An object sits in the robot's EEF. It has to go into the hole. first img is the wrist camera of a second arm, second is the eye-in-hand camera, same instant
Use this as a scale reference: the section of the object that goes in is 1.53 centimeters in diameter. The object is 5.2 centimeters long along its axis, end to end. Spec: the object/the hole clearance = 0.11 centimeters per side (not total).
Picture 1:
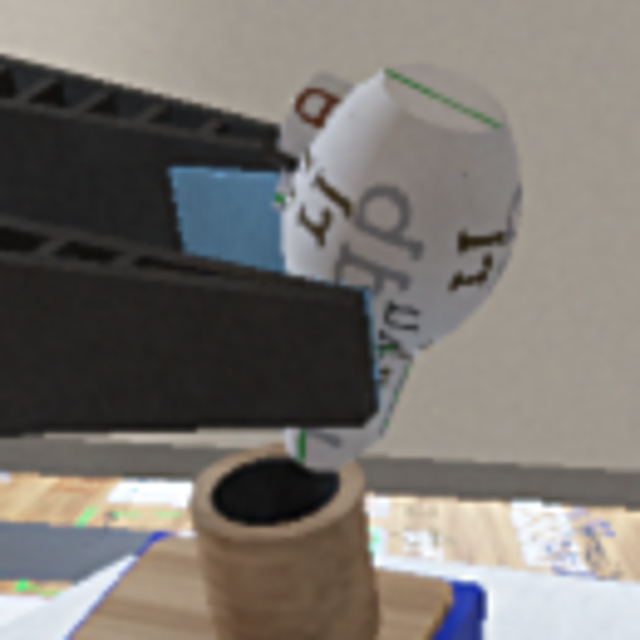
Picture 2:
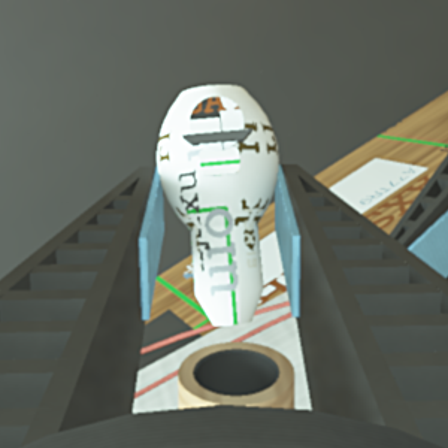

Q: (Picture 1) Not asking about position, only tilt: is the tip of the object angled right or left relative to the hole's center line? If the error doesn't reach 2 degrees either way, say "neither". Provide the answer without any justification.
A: Left
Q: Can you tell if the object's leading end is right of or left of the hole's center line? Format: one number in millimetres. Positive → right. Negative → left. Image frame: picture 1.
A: +6.5
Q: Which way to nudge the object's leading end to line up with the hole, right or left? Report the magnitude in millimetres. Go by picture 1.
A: Left, 6.5 mm
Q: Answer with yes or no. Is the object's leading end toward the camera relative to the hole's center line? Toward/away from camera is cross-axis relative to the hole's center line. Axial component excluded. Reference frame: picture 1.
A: Yes
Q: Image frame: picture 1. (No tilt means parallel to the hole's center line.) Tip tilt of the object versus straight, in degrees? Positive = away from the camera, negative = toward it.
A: +9.6°
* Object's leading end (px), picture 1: (317, 450)
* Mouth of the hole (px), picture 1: (275, 489)
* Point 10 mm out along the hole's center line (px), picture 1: (264, 427)
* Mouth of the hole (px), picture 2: (236, 371)
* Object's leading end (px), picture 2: (232, 323)
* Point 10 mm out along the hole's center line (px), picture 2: (235, 328)
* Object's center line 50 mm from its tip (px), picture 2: (213, 102)
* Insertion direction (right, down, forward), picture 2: [0.01, 0.98, 0.22]
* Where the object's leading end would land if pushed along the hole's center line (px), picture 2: (232, 353)
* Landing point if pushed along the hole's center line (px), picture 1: (323, 495)
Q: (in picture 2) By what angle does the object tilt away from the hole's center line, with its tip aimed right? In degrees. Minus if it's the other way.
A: +4.6
